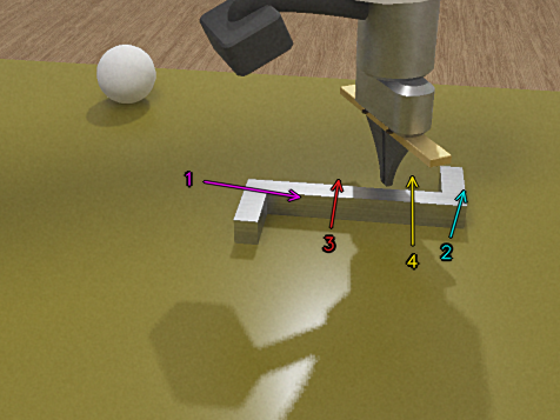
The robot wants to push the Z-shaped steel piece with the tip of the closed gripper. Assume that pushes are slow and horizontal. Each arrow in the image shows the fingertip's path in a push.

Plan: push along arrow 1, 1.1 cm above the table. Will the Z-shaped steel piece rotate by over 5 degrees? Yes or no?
No
